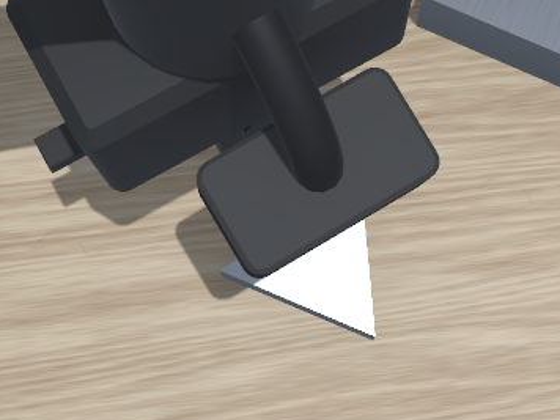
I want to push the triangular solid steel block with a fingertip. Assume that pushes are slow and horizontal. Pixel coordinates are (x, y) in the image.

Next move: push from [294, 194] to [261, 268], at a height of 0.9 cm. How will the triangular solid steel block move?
It slides, and turns counterclockwise by about 15° (seen from above).
